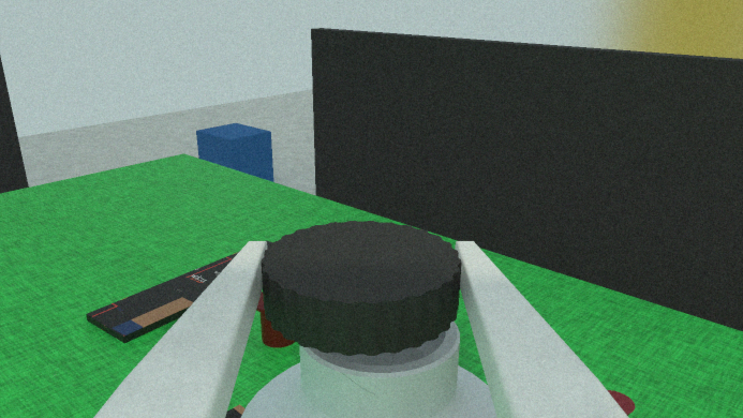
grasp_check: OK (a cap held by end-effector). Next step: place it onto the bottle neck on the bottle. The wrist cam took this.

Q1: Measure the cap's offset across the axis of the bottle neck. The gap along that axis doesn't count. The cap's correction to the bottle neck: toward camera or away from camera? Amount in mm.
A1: Away from camera, 2 mm.
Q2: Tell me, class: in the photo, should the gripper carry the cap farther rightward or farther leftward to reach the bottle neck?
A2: It should carry it farther rightward.
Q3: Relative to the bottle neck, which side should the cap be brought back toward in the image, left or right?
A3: Right
